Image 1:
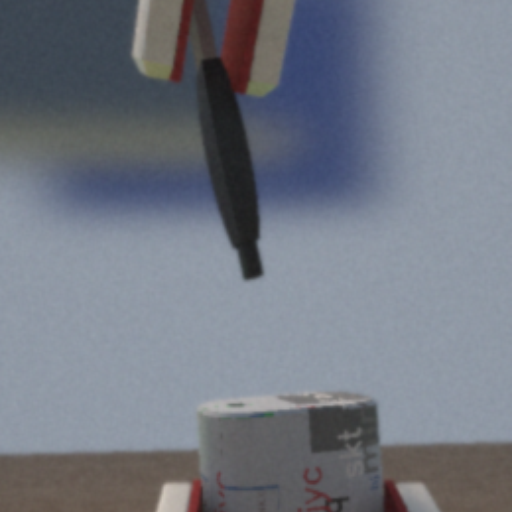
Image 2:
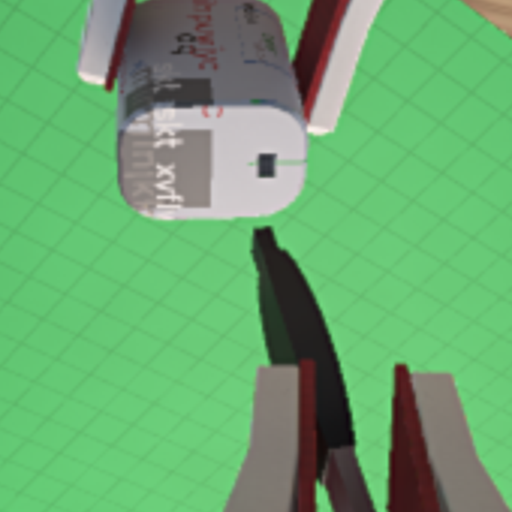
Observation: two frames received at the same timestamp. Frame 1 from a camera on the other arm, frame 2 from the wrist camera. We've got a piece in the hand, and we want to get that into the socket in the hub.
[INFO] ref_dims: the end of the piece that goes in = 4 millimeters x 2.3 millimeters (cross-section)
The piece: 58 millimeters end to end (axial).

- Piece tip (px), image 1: (253, 278)
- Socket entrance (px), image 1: (237, 405)
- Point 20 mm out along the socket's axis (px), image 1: (229, 272)
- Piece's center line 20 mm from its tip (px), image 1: (225, 147)
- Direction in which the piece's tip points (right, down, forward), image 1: [0.21, 0.98, -0.05]
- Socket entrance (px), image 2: (266, 165)
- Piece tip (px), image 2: (260, 238)
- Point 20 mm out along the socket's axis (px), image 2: (284, 263)
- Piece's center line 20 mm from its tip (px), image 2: (304, 367)
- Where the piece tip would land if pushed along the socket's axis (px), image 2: (246, 147)
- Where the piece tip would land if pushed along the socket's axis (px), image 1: (261, 405)
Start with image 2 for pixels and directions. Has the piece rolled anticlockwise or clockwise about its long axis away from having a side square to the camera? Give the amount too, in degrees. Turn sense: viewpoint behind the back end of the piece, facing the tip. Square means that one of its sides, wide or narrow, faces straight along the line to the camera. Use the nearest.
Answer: Can't tell exactly from this view: somewhere between 32 degrees clockwise and 1 degree clockwise. A closer look or another angle would help.
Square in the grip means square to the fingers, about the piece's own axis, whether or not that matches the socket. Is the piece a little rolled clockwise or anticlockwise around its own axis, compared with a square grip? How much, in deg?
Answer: Hard to tell from this view: probably between 32 degrees clockwise and 1 degree clockwise. A closer look or another angle would help.
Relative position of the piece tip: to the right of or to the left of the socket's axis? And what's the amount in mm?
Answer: 2.3 mm left
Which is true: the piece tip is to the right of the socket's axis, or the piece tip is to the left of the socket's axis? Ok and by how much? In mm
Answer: 2.3 mm left
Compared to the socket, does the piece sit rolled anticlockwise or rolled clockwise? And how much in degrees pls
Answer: Hard to tell from this view: somewhere between 22 degrees clockwise and 9 degrees anticlockwise. A closer look or another angle would help.
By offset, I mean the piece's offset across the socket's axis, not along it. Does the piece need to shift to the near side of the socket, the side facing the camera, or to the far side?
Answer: far
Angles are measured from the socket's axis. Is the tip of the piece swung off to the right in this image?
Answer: No.
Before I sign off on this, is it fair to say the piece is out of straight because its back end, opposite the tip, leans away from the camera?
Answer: Yes
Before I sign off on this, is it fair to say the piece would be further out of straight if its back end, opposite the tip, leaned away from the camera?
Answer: Yes
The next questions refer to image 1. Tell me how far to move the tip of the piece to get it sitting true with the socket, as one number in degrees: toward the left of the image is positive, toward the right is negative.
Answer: 9°
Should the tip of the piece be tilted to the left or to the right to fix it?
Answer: The tip should be tilted to the left.
